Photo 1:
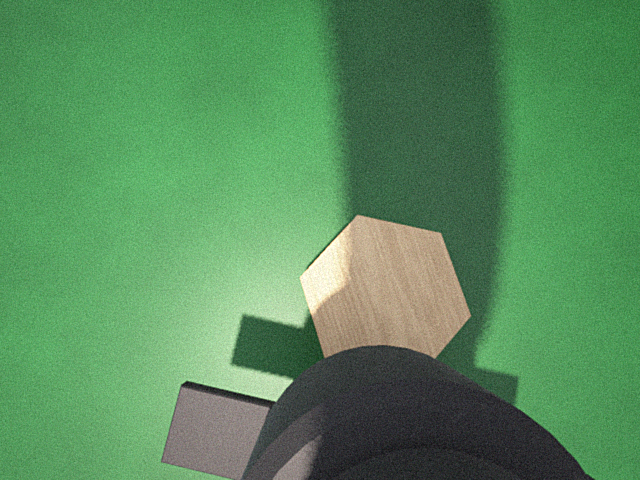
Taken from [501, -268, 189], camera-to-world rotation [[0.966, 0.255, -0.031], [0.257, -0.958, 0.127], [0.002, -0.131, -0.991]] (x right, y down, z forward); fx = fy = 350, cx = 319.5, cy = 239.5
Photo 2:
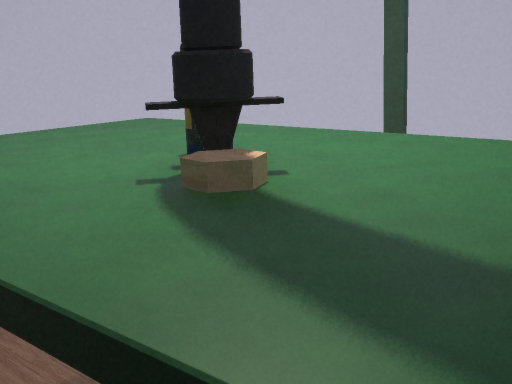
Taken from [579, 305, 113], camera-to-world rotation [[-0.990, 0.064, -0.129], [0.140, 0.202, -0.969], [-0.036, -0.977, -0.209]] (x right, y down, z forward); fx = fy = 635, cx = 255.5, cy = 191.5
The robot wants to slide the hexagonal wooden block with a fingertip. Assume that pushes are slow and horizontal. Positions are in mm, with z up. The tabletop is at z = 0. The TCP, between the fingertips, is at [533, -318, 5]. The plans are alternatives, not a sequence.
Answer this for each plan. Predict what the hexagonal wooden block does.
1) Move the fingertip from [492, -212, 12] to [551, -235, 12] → It slides, and turns clockwise by about 15° (seen from above).
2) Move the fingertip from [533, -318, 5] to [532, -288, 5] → It slides along with almost no turn.
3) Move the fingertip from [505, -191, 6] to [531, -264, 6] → It slides along with almost no turn.
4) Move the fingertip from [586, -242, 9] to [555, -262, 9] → It slides, and turns clockwise by about 10° (seen from above).
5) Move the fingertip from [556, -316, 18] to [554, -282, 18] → It slides, and turns counterclockwise by about 10° (seen from above).
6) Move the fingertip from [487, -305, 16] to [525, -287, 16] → It slides, and turns counterclockwise by about 20° (seen from above).
